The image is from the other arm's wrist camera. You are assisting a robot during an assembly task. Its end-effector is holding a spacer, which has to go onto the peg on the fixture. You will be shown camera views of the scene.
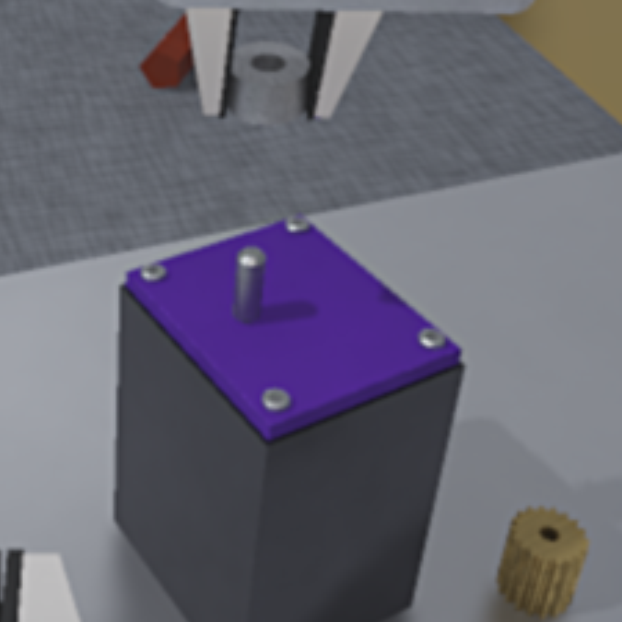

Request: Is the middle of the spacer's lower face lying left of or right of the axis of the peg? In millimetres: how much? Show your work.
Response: Bottom at (265, 103), peg at (252, 252)
Gap along the axis ≈ 42.6 mm
Pushed straight on, it lands at (251, 251)
Its miss has a component of 0.4 px left
Scale that way ≈ 4.02 px/mm
Offset = 0.4 / 4.02 = 0.1 mm
Answer: left, 0.1 mm
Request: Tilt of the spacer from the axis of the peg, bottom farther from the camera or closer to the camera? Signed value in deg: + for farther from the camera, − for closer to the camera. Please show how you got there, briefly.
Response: If it were straight, the spacer would be seen about 61° from end-on
It's seen about 57° from end-on
Its top leans 61 - 57 = 4° closer to the camera, so its bottom points farther from the camera
Answer: 4
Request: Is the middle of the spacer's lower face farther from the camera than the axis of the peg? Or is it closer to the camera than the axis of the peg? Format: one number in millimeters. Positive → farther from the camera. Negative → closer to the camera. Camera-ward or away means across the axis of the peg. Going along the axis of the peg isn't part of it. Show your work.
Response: Bottom at (265, 103), peg at (252, 252)
Gap along the axis ≈ 42.6 mm
Pushed straight on, it lands at (251, 251)
Its miss has a component of 1.4 px farther from the camera
Scale that way ≈ 2.33 px/mm
Offset = 1.4 / 2.33 = 0.6 mm
Answer: 0.6
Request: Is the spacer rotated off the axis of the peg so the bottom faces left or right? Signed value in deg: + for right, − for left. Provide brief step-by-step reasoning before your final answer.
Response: Bottom at (265, 103)
10 mm back along its center line: (267, 67)
If it were straight, that would be at (269, 65)
The difference has a component of 1.5 px left
At about 4.42 px/mm, that's 1.5 / 4.42 = 0.3 mm
Its top leans asin(0.3 / 10) = 2° that way, so its bottom points right
Answer: 2
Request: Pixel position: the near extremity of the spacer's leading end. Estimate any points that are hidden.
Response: (263, 126)
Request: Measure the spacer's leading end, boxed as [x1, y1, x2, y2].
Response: [225, 82, 306, 126]
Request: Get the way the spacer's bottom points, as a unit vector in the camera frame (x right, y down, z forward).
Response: [0.04, 0.80, 0.60]
